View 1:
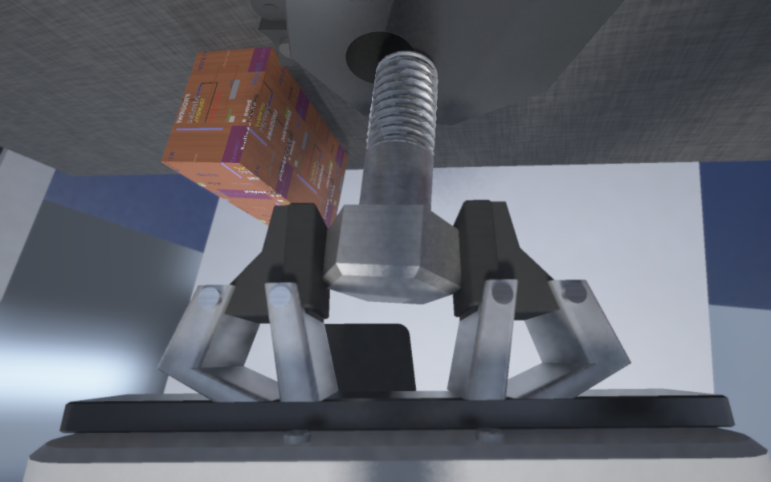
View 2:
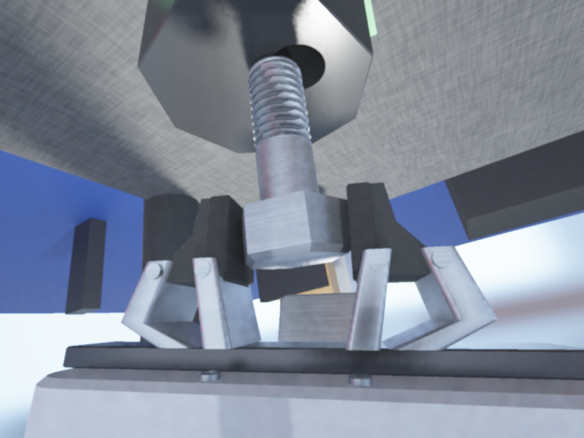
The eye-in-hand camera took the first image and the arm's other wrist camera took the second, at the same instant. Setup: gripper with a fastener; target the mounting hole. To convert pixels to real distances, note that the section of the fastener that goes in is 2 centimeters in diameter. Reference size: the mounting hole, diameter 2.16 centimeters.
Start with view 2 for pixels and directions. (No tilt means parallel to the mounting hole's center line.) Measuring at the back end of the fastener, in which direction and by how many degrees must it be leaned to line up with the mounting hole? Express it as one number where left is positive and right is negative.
+4.4°

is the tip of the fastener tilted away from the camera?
no

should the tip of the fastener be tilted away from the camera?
yes

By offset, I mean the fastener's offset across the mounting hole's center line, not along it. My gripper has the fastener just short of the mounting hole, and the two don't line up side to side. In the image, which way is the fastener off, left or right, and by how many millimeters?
Left, 8.5 mm
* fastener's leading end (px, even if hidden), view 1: x=406, y=74
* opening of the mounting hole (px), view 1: x=380, y=60
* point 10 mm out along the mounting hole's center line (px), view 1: x=379, y=87
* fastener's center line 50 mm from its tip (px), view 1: x=393, y=221
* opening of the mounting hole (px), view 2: x=296, y=69
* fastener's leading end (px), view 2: x=274, y=75
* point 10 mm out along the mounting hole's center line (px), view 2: x=298, y=90
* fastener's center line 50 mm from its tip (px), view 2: x=290, y=203
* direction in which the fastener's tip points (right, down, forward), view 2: [-0.12, -0.96, 0.27]
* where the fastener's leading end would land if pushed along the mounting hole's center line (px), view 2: x=274, y=68
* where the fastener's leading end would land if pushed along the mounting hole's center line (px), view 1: x=406, y=65
